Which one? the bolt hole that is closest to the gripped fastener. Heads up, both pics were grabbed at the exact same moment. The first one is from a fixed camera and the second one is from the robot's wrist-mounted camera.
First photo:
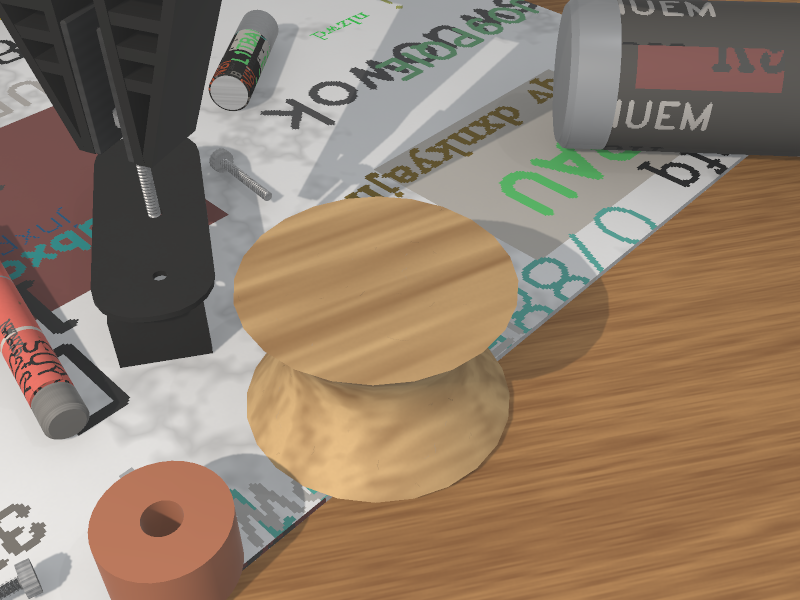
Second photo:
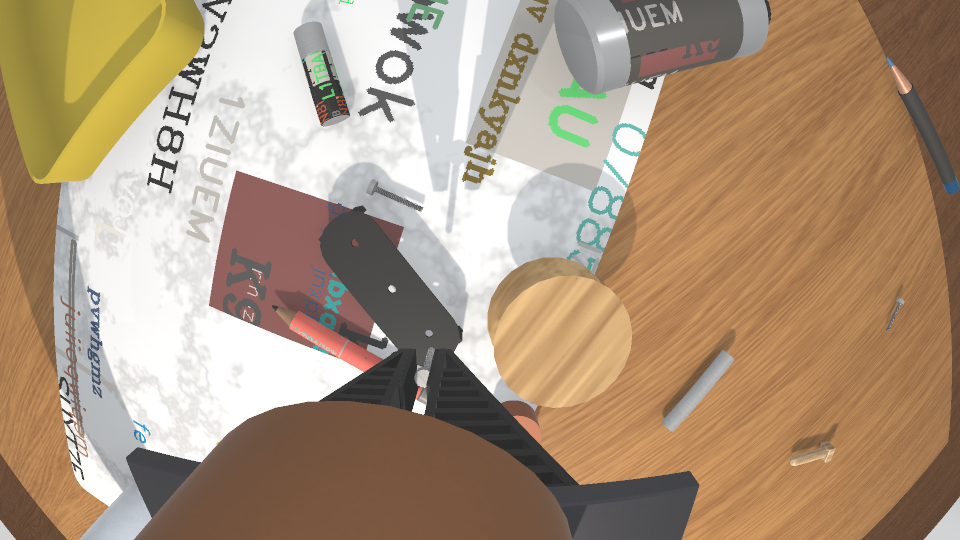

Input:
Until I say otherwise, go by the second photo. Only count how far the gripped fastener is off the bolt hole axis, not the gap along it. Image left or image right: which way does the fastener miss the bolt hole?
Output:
Image right
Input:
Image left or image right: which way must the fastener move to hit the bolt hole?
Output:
Image left
